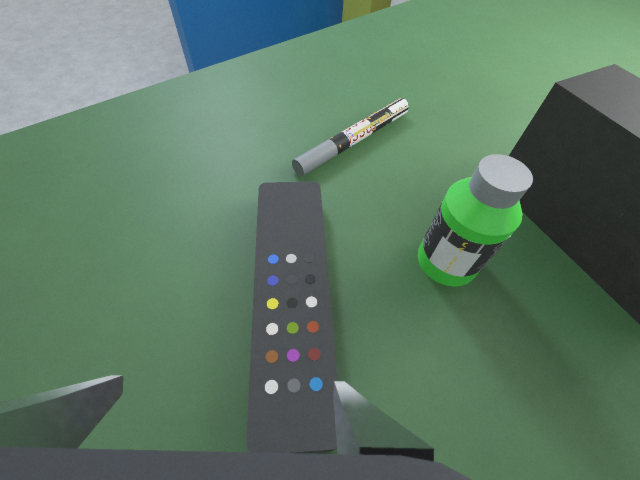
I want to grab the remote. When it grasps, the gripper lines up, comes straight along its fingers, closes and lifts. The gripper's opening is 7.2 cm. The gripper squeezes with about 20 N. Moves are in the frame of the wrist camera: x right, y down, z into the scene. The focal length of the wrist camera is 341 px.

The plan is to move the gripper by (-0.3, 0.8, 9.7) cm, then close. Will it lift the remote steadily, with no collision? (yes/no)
no
